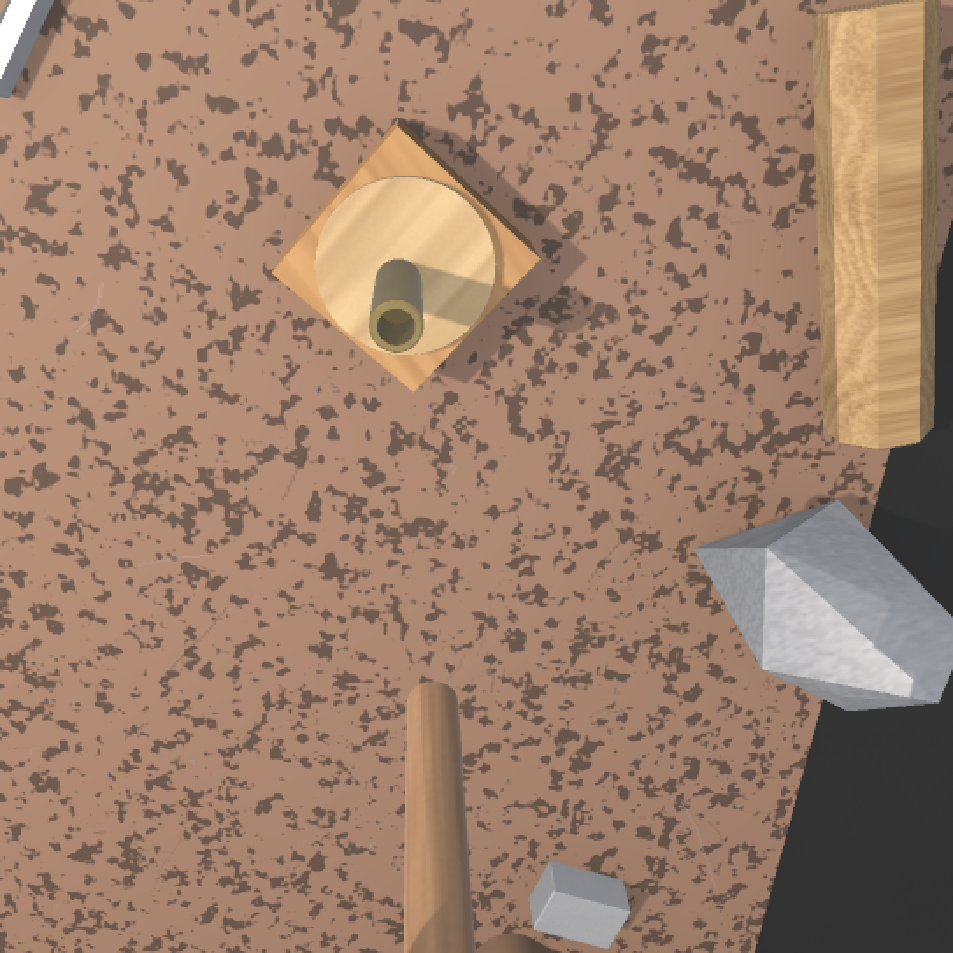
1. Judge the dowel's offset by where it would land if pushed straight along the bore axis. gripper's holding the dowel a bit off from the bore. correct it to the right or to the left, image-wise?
to the left
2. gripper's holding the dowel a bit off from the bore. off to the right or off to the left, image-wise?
to the right
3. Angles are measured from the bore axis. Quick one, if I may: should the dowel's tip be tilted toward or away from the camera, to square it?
Toward
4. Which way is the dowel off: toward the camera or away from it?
Away from the camera, 26.3 mm.
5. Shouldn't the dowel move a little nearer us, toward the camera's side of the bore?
Yes
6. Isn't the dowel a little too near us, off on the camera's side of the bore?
No
